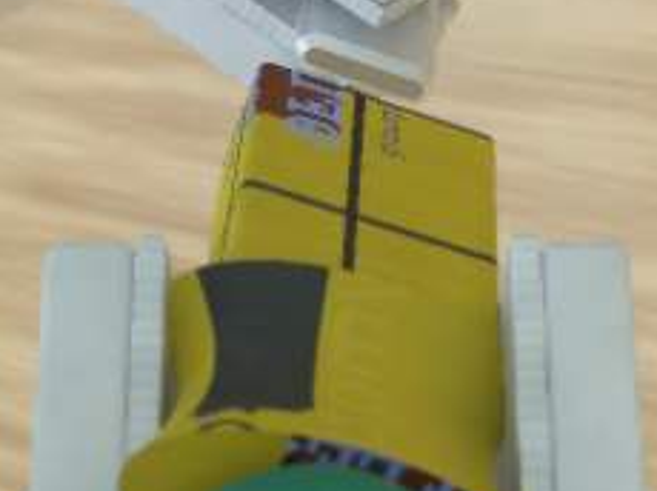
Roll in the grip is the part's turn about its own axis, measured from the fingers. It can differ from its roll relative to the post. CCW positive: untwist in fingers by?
+19°
